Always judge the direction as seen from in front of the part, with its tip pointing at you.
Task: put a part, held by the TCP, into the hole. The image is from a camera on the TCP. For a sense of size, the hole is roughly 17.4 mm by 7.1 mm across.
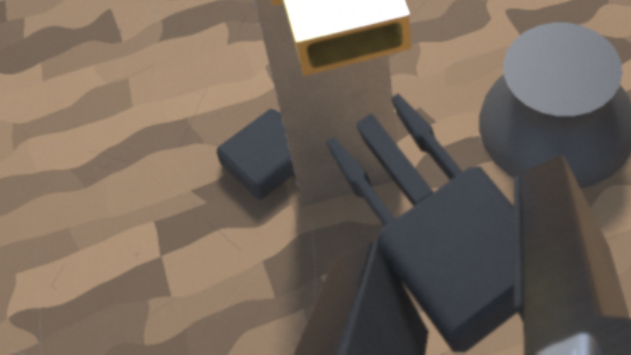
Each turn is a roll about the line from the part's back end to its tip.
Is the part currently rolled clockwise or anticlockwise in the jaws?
anticlockwise
